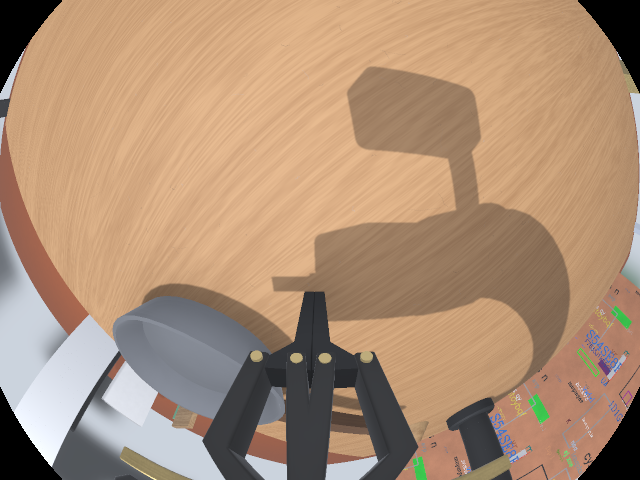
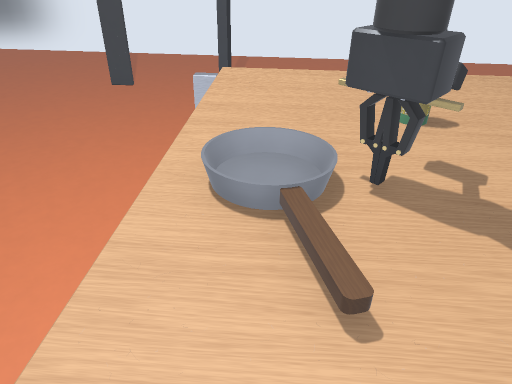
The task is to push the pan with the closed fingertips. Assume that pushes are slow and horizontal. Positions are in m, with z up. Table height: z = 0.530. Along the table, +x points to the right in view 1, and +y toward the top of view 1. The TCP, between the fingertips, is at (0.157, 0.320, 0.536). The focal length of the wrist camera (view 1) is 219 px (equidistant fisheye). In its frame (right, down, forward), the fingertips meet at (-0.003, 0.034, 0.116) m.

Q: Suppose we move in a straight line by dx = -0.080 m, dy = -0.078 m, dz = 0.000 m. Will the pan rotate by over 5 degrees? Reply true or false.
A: false

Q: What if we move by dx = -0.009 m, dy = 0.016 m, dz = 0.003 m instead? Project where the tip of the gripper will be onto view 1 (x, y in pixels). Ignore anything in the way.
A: (297, 282)

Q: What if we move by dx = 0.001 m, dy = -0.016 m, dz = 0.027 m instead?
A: (315, 359)
